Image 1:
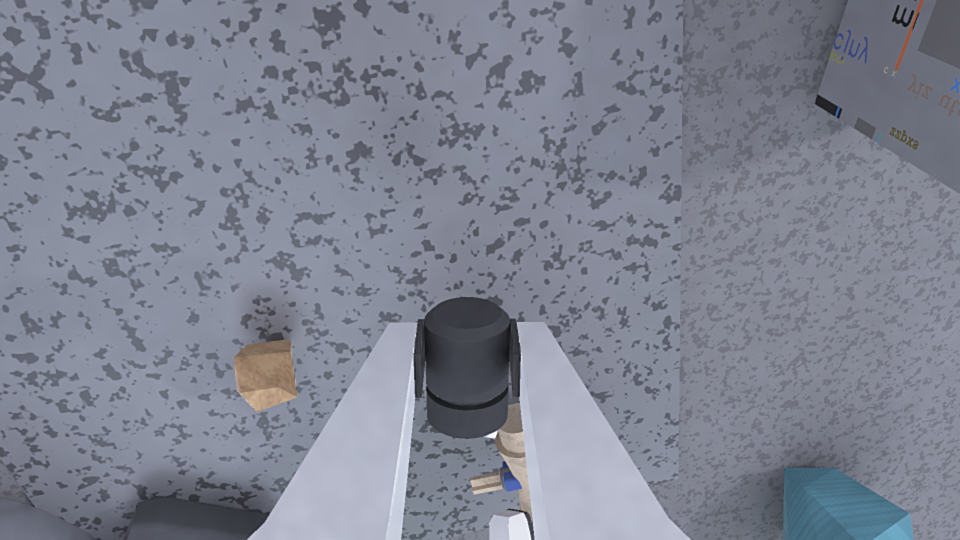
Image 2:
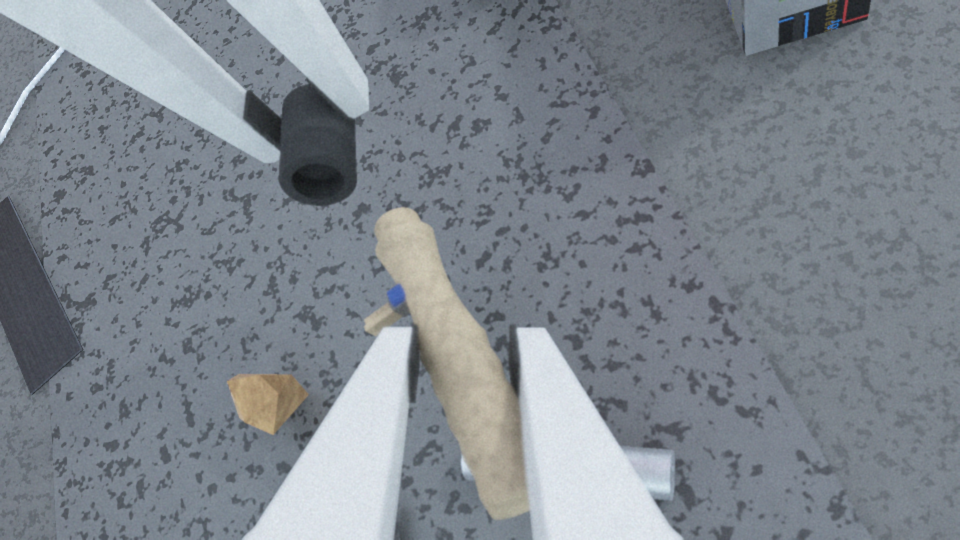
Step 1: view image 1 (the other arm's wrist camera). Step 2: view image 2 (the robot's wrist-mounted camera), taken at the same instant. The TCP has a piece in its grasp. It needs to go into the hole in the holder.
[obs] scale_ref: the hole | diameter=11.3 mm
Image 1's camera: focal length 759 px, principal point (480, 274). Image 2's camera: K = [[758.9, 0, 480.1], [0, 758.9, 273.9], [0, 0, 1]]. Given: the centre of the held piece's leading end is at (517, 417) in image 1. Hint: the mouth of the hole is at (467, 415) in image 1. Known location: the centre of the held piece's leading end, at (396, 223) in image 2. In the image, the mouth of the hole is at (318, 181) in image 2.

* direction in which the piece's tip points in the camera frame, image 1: [-0.24, -0.82, -0.52]
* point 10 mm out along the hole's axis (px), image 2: (317, 216)
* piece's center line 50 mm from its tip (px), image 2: (486, 418)
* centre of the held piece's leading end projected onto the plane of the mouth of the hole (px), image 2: (393, 191)
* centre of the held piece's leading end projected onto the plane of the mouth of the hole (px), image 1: (518, 382)

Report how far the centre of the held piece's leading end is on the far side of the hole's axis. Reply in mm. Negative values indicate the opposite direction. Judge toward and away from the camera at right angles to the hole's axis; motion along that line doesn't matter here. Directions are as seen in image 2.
3.4

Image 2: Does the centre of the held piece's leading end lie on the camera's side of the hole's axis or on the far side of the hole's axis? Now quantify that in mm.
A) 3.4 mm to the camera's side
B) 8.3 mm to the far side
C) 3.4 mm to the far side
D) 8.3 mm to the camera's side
C

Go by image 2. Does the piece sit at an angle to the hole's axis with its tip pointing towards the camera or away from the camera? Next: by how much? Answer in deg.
away, 2°

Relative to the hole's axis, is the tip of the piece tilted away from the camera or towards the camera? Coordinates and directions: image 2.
away

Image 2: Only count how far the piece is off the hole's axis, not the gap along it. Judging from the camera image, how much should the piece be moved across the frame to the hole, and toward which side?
16.5 mm toward the left

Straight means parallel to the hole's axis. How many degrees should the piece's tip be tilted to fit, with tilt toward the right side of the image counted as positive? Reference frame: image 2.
16°
